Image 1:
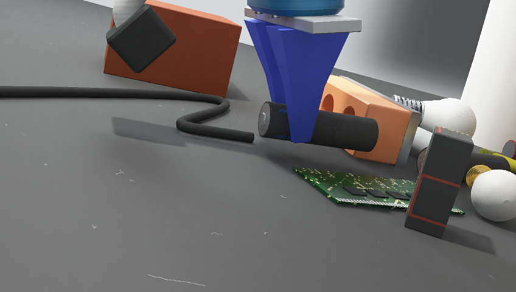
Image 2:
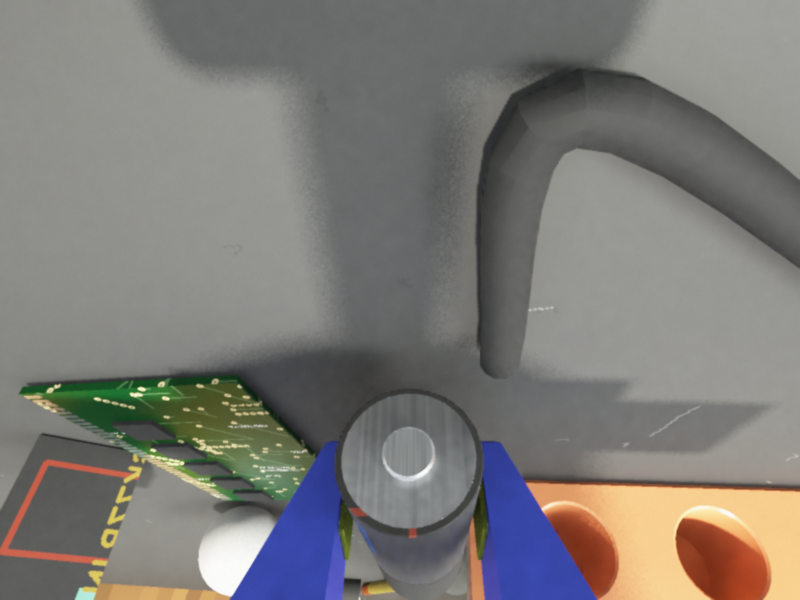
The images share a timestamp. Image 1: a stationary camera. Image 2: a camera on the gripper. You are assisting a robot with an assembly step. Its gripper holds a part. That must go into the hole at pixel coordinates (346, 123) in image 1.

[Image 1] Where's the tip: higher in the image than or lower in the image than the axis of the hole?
lower

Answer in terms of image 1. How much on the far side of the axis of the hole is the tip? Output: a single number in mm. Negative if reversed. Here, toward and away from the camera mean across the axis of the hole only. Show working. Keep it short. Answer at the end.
Image 1: tip at (370, 135), hole at (346, 123)
Image 2: tip at (420, 553), hole at (572, 549)
Let g be the gap along the axis, d the offset away from image 1's camera, and s the offset downward in image 1
s ≈ 4.8 mm
In image 1 it looks -15.5 mm out along the axis: 0.9 g + 0.43 d = -15.5
In image 2 it looks -33.8 mm out along the axis: 0.32 g + 0.9 d + 0.29 s = -33.8
Solving: g = 1.8 mm, d = -39.7 mm
So: -39.7

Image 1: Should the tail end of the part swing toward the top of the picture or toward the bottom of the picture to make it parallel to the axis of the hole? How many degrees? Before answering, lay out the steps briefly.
Tip at (370, 135)
50 mm back along its center line: (295, 123)
If it were straight, that would be at (295, 120)
The difference has a component of 3.2 px toward the bottom of the picture
At about 1.7 px/mm, that's 3.2 / 1.7 = 1.9 mm
Its tail end leans asin(1.9 / 50) = 2° that way, so its tip points toward the top of the picture
So: 2 degrees up

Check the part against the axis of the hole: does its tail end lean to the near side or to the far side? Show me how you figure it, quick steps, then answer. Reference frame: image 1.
If it were straight, the part would be seen about 62° from end-on
It's seen about 60° from end-on
Its tail end leans 62 - 60 = 2° to the near side, so its tip points to the far side
So: near side
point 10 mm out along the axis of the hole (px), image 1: (333, 120)
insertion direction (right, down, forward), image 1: [0.94, 0.17, 0.31]
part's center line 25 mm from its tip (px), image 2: (417, 530)
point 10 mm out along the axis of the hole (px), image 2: (583, 542)
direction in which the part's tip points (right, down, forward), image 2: [0.03, 0.62, 0.78]
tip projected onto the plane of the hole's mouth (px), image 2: (420, 554)
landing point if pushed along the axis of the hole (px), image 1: (372, 135)
